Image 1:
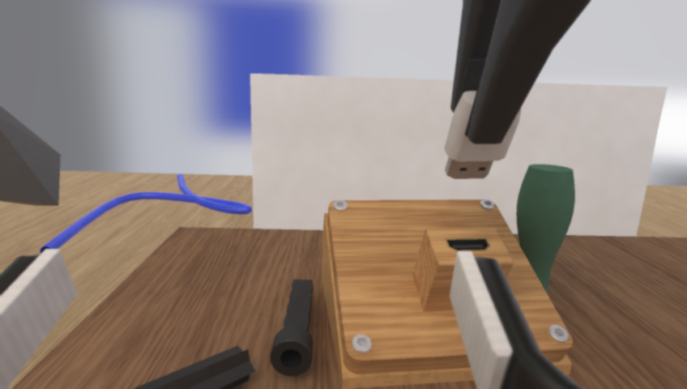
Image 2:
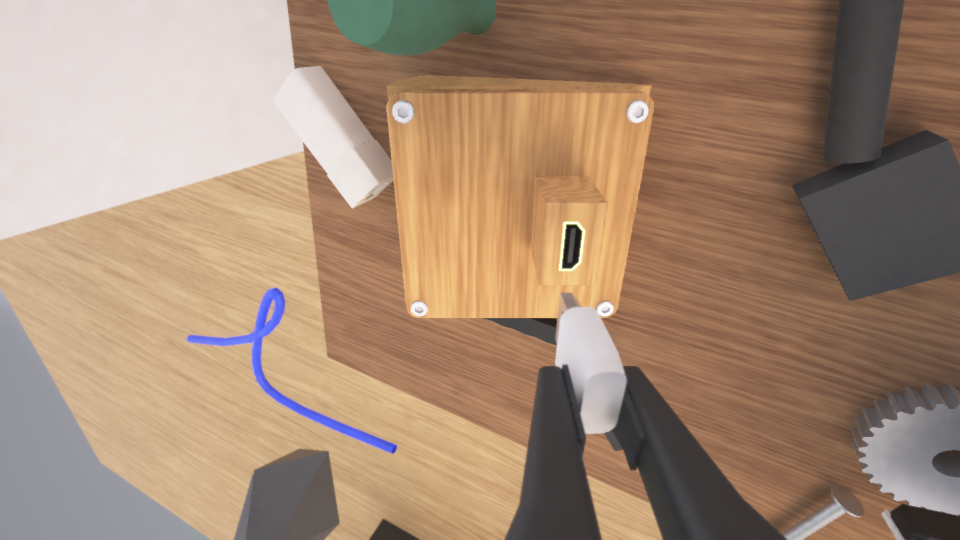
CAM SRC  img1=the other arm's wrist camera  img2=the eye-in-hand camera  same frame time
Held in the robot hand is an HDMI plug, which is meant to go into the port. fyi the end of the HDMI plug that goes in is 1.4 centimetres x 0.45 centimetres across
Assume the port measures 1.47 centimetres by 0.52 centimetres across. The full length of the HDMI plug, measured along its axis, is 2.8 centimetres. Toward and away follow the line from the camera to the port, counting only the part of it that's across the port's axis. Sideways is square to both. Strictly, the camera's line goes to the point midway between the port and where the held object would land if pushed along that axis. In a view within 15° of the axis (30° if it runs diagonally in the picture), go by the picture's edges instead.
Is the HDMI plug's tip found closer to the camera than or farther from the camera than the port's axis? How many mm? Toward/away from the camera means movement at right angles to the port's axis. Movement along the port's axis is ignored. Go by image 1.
Farther, 2.0 mm
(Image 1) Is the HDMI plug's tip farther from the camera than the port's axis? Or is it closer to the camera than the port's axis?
Farther
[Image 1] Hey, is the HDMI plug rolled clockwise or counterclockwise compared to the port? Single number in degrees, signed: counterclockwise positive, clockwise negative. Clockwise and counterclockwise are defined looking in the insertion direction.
0.0
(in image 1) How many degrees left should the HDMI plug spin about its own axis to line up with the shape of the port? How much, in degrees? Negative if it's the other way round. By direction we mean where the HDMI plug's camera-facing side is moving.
0.0
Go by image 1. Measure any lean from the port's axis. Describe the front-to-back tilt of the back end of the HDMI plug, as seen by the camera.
Leaning toward the camera
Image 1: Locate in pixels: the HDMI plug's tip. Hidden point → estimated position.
(467, 174)
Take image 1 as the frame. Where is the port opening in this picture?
(468, 244)
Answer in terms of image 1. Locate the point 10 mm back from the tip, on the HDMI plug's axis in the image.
(475, 150)
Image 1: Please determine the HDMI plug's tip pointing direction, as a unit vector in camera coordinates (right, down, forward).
[-0.06, 0.73, 0.68]
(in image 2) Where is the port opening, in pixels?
(572, 246)
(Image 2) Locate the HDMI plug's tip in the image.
(566, 315)
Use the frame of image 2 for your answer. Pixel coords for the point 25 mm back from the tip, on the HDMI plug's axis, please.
(596, 391)
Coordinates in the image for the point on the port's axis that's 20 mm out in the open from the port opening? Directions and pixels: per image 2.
(586, 281)
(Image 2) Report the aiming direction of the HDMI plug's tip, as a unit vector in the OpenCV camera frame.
[-0.07, -0.50, 0.86]
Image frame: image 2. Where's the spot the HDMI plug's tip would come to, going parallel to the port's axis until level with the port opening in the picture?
(551, 264)
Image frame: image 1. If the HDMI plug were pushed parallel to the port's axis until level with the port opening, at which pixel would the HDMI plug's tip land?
(447, 233)
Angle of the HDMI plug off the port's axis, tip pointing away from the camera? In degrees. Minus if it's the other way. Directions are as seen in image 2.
-3.1
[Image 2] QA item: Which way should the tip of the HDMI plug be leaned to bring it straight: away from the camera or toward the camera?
The tip should be leaned 3.1° away from the camera.
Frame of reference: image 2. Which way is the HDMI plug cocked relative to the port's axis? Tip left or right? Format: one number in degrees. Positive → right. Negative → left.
-2.9
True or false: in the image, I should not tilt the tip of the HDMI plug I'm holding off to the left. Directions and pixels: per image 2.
True
